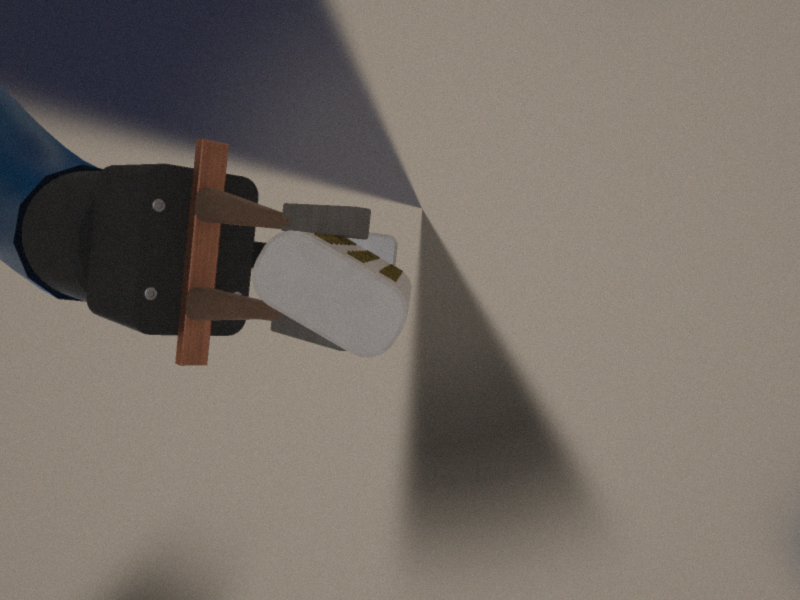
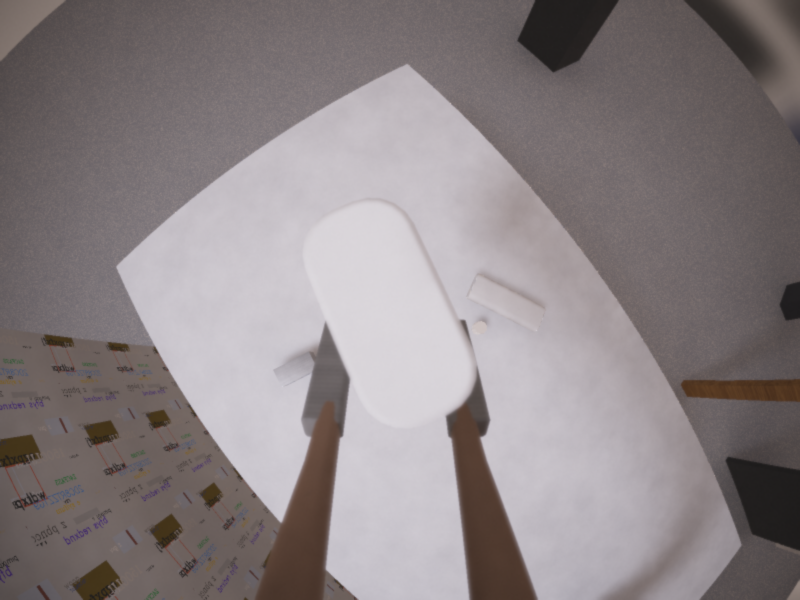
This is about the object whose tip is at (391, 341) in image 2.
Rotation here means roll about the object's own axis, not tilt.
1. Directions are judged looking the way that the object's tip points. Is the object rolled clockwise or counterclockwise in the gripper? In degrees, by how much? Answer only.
counterclockwise, 24°
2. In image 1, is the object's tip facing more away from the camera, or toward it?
toward
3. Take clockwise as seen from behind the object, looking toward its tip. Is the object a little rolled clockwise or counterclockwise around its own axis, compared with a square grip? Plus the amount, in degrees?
counterclockwise, 24°
